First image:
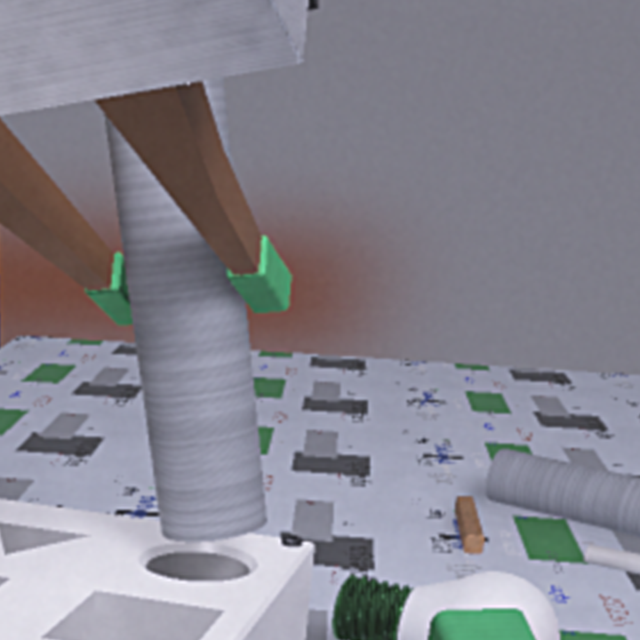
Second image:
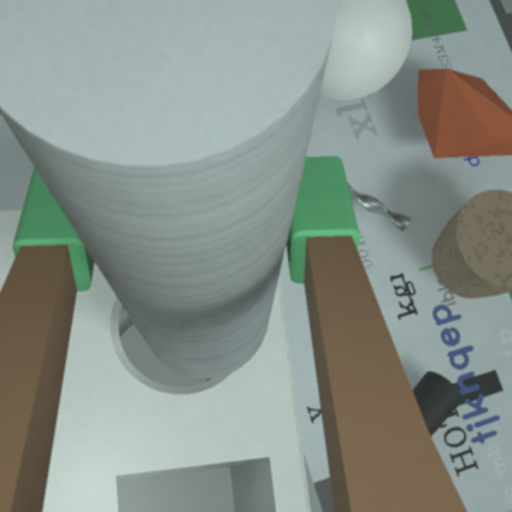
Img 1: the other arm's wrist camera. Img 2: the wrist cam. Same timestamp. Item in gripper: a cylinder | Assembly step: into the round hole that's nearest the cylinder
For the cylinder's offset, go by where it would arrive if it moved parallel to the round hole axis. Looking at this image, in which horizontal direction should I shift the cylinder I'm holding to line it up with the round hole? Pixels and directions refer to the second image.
To the left.
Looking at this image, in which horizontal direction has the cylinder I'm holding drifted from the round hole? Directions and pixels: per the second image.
To the right.
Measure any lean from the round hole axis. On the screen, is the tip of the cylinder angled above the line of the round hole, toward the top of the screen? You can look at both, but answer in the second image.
Yes
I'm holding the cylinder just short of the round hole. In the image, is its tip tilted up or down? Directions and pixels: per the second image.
Up
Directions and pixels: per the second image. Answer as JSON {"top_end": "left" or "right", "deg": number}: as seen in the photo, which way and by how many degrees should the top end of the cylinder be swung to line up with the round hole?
{"top_end": "right", "deg": 9.9}
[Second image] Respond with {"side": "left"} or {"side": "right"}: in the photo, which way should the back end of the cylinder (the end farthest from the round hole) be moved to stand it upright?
{"side": "right"}
